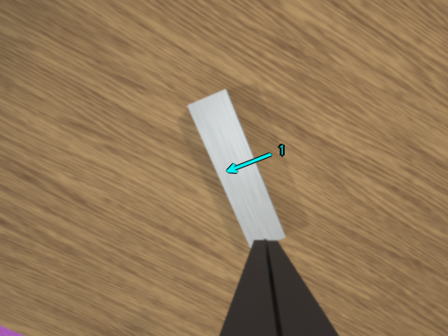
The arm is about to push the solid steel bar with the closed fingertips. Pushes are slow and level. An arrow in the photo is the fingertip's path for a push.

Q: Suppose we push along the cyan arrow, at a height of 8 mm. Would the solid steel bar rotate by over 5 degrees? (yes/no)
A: yes
